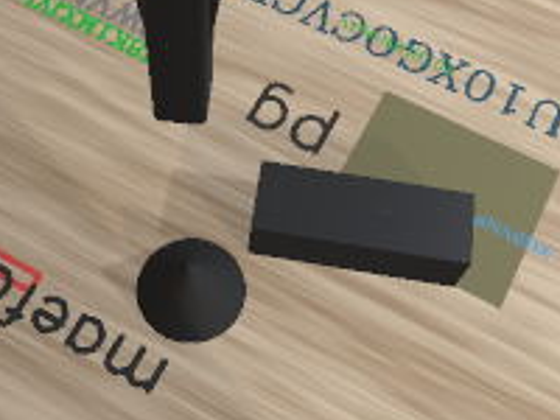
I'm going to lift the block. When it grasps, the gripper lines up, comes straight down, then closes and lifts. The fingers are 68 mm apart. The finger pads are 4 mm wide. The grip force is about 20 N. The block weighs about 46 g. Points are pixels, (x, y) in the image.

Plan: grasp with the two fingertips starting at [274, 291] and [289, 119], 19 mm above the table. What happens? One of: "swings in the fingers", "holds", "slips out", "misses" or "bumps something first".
holds
